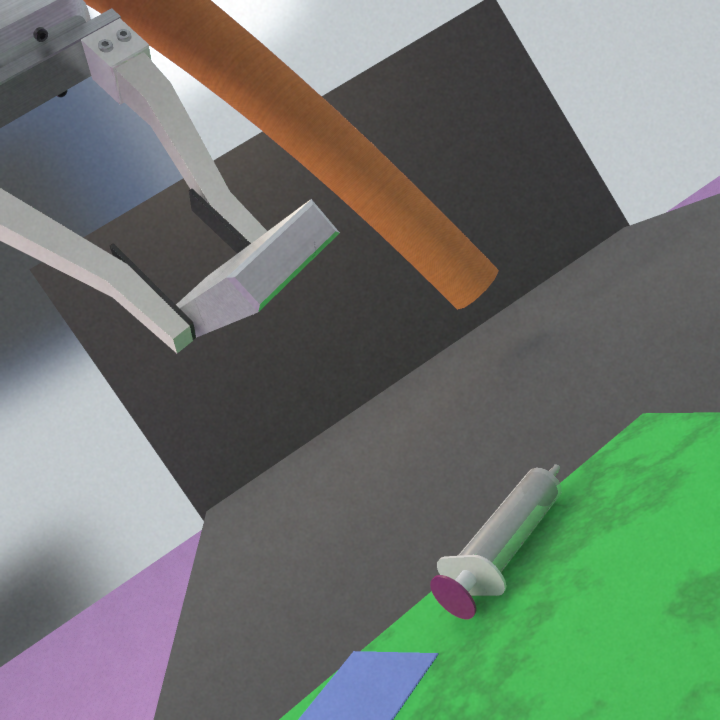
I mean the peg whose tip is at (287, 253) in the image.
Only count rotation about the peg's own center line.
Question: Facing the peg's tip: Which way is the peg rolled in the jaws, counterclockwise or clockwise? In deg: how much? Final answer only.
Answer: 4.6 degrees counterclockwise

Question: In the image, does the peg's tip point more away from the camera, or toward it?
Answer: Toward
